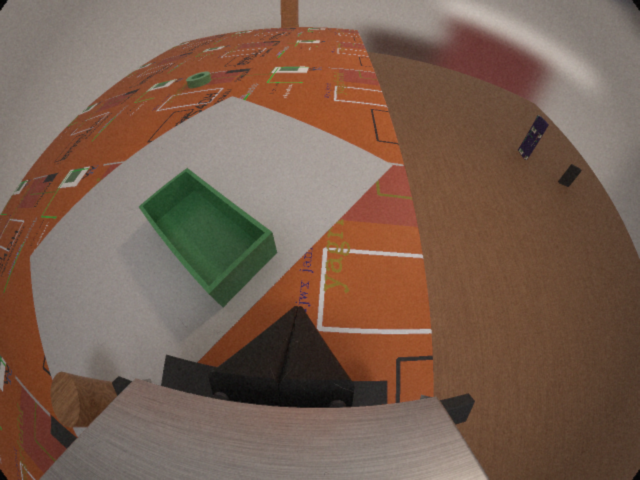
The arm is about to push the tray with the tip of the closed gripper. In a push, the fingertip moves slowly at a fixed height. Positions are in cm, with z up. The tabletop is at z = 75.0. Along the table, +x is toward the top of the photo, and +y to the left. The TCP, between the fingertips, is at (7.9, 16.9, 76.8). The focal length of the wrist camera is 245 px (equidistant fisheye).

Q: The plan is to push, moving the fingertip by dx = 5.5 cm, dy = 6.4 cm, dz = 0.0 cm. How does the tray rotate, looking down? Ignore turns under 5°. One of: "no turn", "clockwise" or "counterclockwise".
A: no turn

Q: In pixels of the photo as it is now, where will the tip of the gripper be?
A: (222, 242)

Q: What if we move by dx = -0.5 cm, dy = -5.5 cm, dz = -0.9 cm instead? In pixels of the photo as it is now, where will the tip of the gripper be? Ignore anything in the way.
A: (376, 323)
